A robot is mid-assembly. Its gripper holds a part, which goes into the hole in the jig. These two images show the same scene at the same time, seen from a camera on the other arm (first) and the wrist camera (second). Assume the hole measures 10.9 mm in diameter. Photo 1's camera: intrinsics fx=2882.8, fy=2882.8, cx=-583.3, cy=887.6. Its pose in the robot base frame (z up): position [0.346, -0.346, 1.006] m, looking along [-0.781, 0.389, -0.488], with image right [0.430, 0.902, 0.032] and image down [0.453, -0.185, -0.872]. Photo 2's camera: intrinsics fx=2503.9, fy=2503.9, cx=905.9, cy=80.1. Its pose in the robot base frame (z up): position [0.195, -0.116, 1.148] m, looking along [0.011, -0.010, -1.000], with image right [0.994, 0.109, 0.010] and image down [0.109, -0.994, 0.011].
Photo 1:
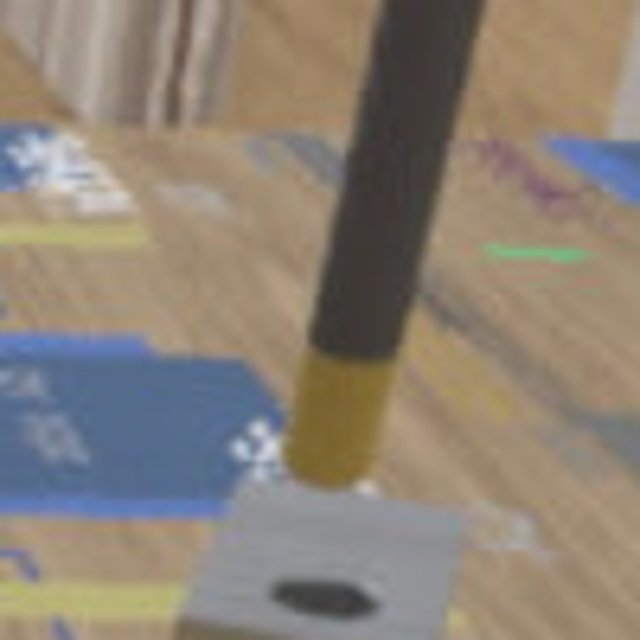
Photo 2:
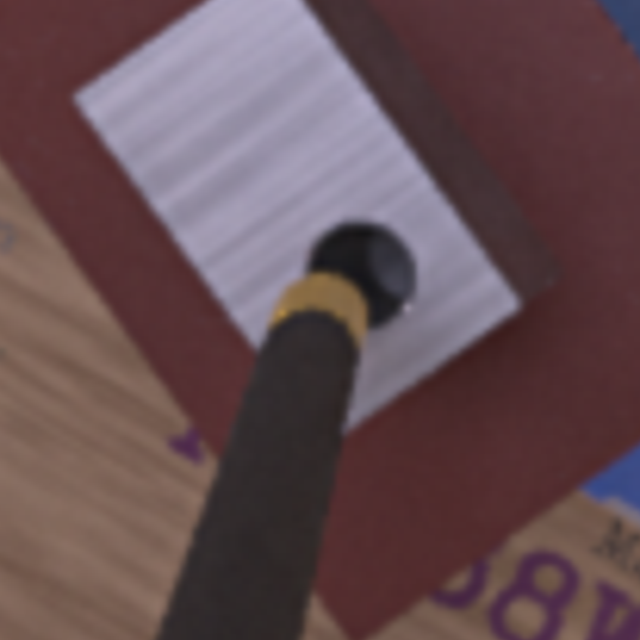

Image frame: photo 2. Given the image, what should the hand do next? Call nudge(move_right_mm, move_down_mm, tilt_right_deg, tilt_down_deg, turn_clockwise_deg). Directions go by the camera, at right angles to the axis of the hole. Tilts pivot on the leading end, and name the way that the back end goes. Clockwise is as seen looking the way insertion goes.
nudge(0.9, -2.7, -9, -8, 0)
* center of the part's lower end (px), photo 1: (323, 472)
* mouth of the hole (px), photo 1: (324, 596)
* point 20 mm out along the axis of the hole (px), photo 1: (362, 407)
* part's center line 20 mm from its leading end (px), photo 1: (365, 291)
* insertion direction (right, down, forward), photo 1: [-0.03, 0.87, 0.49]
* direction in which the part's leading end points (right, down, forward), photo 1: [0.01, 0.76, 0.65]
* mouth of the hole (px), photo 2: (359, 276)
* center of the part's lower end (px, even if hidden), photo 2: (321, 316)
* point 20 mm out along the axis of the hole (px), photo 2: (315, 295)
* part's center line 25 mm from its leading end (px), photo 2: (301, 386)
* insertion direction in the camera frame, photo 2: [-0.01, -0.01, 1.00]
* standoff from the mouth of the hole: 13.4 mm
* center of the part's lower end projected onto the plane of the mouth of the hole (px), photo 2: (350, 302)
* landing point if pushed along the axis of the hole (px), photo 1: (299, 597)

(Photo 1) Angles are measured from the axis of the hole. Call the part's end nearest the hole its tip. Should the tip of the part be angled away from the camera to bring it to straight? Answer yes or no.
no

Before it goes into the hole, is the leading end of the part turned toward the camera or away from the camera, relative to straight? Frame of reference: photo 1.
away

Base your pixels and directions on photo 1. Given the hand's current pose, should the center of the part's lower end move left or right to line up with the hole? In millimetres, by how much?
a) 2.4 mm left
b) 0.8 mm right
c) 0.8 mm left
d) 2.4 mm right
d

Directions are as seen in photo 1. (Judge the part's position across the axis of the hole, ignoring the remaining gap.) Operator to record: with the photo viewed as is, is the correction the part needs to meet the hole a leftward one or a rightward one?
Rightward
